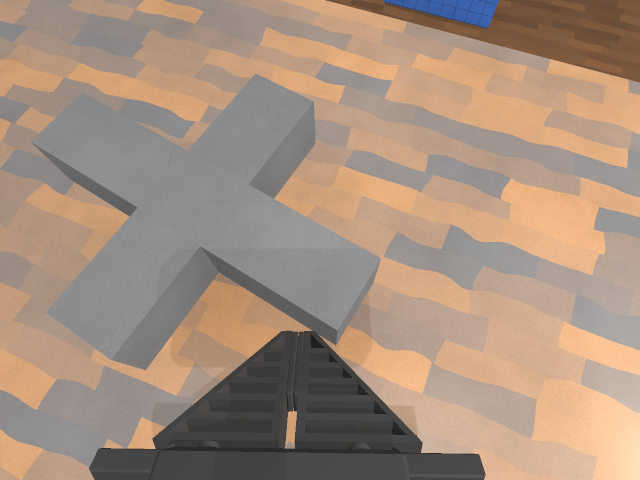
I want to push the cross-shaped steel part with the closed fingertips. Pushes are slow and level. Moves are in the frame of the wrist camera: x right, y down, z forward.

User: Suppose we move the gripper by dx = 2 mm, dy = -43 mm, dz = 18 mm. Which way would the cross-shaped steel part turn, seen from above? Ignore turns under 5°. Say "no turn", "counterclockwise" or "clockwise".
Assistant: counterclockwise
